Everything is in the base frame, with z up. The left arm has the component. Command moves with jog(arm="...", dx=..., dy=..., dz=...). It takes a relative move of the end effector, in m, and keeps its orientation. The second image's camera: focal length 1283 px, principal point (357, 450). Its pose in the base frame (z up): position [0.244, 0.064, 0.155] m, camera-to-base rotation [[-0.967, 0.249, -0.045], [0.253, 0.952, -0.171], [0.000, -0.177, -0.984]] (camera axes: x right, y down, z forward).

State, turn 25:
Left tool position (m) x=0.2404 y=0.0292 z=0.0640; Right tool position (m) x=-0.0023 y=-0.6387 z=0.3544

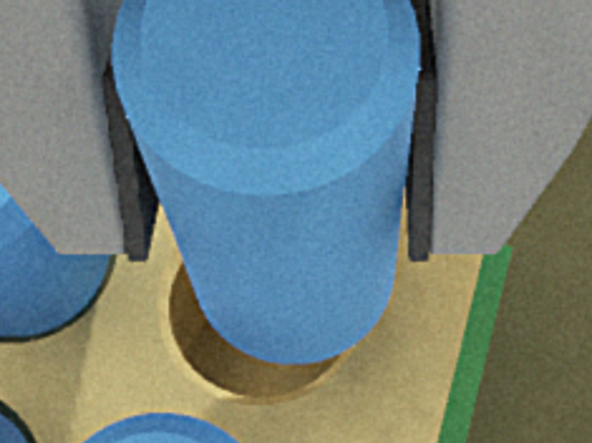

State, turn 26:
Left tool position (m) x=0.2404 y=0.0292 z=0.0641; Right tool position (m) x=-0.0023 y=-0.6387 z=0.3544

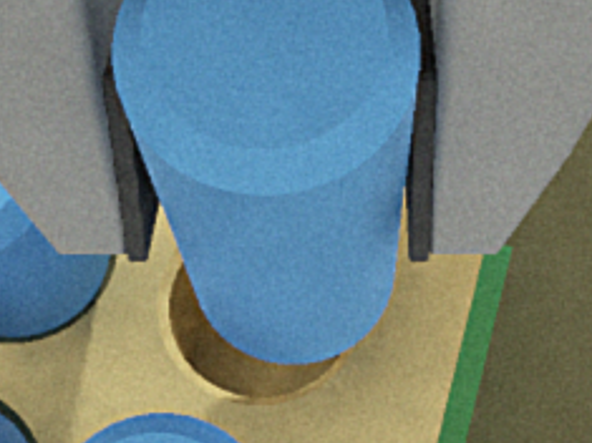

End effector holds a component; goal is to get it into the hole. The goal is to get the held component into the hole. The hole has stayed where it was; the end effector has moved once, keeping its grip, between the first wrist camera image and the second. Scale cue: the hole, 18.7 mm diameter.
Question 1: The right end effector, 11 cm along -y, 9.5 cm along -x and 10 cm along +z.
jog(arm="right", dx=-0.0950, dy=-0.1100, dz=0.1000)
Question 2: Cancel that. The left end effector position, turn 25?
x=0.2404 y=0.0292 z=0.0640
